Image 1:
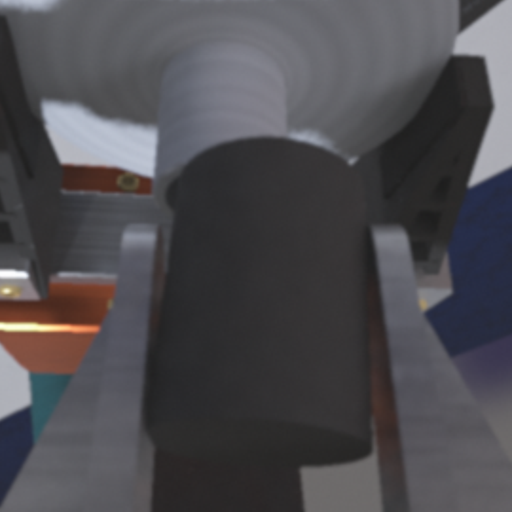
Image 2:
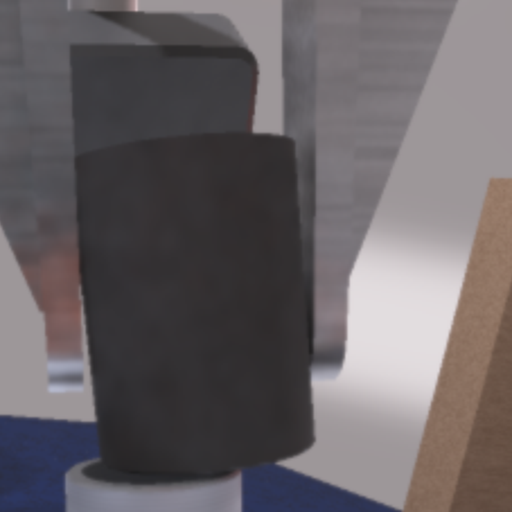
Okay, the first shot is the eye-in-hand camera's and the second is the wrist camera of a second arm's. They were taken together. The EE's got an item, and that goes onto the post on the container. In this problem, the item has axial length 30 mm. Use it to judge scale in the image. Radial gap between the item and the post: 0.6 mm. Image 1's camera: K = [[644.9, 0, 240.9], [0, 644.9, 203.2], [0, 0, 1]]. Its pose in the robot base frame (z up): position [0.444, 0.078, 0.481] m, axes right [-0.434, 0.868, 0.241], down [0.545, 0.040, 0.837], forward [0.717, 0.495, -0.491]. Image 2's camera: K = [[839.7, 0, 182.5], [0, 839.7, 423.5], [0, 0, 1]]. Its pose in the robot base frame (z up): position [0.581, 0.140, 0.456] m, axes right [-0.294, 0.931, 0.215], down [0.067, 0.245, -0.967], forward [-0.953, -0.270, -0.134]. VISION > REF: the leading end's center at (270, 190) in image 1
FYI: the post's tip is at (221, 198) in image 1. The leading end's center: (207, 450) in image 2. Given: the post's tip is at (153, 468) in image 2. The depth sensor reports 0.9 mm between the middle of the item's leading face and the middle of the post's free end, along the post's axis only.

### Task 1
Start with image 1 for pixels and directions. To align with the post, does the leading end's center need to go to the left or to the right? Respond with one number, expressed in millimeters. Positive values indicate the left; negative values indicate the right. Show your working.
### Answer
Leading end at (270, 190), post at (221, 198)
Gap along the axis ≈ 0.9 mm
Pushed straight on, it lands at (270, 184)
Its miss has a component of 49.2 px to the right
Scale that way ≈ 8.07 px/mm
Offset = 49.2 / 8.07 = 6.1 mm
Final answer: 6.1
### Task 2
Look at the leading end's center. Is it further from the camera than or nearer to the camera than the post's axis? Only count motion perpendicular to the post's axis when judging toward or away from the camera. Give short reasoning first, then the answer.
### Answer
Image 1: leading end at (270, 190), post at (221, 198)
Image 2: leading end at (207, 450), post at (153, 468)
Let g be the gap along the axis, d the offset away from image 1's camera, and s the offset to the right in image 1
s ≈ 6.1 mm
In image 1 it looks -1.1 mm out along the axis: 0.85 g + 0.53 d - 0.02 s = -1.1
In image 2 it looks 1.7 mm out along the axis: 0.98 g - 0.21 d + 0.02 s = 1.7
Solving: g = 0.9 mm, d = -3.3 mm
Final answer: nearer
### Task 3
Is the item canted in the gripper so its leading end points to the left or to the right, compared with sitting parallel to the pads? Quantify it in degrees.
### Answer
right, 4°
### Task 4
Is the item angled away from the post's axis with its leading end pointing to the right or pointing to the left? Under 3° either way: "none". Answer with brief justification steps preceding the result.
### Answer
Leading end at (270, 190)
20 mm back along its center line: (262, 351)
If it were straight, that would be at (274, 351)
The difference has a component of 12.9 px to the left
At about 9.54 px/mm, that's 12.9 / 9.54 = 1.4 mm
Its back end leans asin(1.4 / 20) = 4° that way, so its leading end points to the right
Final answer: right
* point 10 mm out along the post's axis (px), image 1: (219, 270)
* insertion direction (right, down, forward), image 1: [0.00, -0.85, 0.52]
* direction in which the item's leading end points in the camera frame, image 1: [0.07, -0.85, 0.52]
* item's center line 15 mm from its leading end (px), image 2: (194, 304)
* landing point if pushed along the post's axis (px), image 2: (207, 458)
